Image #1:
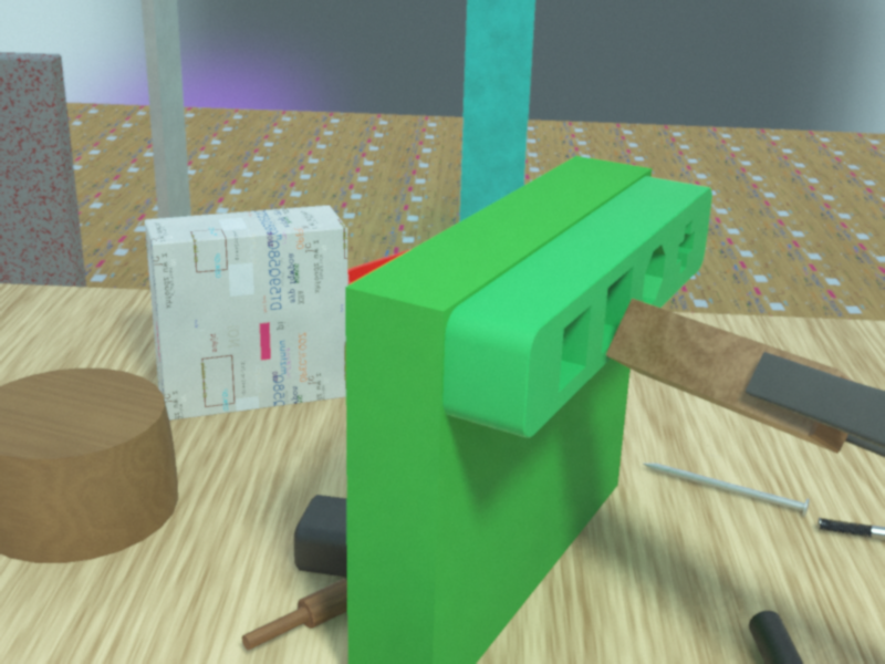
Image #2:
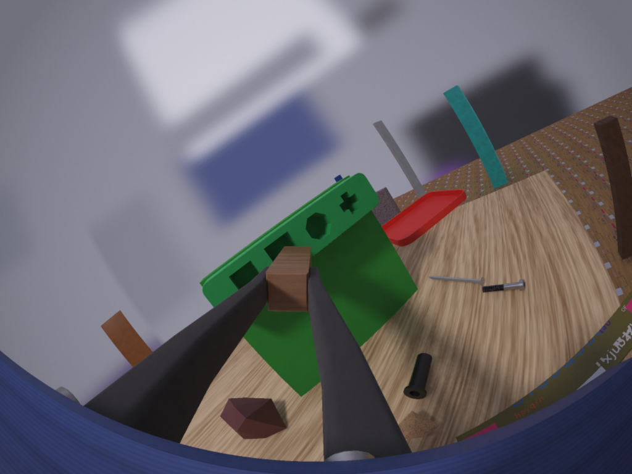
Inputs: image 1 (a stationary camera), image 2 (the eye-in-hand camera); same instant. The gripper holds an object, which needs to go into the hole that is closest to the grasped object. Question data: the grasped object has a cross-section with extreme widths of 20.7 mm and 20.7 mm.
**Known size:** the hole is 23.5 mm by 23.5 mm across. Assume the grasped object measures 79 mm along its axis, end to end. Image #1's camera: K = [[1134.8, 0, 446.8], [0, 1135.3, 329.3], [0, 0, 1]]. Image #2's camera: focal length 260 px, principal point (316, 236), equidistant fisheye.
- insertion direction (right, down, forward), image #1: [-0.87, -0.22, 0.43]

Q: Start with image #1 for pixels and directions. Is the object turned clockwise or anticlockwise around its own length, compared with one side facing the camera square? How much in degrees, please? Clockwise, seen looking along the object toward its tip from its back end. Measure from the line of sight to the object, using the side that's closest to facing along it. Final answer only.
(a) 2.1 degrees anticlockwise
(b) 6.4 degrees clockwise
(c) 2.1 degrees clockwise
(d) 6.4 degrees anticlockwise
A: b

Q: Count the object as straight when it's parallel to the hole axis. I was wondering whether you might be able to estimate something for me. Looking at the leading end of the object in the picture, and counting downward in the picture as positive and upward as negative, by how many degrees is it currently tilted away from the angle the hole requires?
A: -5.6°
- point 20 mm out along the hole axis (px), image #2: (290, 252)
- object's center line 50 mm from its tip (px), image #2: (292, 276)
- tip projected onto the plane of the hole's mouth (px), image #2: (296, 258)

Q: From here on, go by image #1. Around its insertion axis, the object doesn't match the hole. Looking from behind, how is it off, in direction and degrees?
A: Clockwise by 34.7°

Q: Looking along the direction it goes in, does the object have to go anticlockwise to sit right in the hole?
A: Yes
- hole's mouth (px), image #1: (617, 309)
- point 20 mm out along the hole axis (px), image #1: (675, 322)
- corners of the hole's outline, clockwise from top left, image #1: (607, 287), (633, 265), (627, 329), (601, 354)
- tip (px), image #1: (633, 335)
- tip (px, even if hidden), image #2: (298, 259)

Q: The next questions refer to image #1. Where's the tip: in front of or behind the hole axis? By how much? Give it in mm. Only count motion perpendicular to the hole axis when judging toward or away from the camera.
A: behind, 9 mm

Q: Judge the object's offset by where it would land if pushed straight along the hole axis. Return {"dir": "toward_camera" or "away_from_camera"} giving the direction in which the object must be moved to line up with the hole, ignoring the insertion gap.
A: {"dir": "toward_camera"}

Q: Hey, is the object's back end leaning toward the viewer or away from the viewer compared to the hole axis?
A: toward
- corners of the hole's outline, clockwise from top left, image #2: (263, 248), (287, 231), (304, 255), (281, 272)
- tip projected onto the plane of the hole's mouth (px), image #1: (620, 332)
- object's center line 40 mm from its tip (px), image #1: (730, 372)
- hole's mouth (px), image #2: (284, 252)

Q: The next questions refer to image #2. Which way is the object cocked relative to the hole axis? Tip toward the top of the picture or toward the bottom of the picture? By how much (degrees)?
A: up, 9.7 degrees
